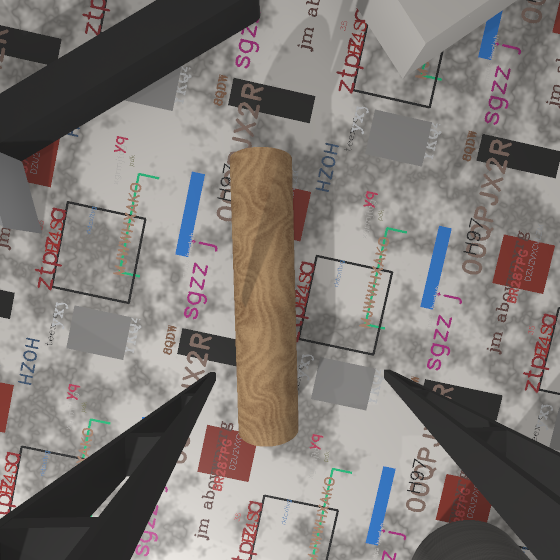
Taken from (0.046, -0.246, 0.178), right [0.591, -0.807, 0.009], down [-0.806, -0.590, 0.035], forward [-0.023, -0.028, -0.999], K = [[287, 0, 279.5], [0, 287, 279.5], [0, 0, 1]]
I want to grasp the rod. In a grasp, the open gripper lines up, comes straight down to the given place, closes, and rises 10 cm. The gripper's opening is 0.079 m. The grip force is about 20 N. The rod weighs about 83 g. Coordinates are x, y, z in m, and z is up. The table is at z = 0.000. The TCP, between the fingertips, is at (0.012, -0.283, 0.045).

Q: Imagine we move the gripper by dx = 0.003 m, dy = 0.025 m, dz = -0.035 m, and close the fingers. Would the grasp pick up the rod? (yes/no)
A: yes

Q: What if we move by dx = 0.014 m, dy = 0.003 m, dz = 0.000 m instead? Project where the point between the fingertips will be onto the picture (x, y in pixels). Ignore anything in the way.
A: (312, 346)

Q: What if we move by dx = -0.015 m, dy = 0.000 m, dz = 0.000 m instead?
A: (281, 399)

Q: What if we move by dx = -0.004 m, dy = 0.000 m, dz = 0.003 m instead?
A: (295, 384)

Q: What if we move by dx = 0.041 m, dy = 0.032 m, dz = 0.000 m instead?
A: (297, 264)

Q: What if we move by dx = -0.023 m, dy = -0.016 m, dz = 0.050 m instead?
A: (310, 527)

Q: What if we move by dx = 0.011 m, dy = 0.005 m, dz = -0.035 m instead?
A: (299, 332)
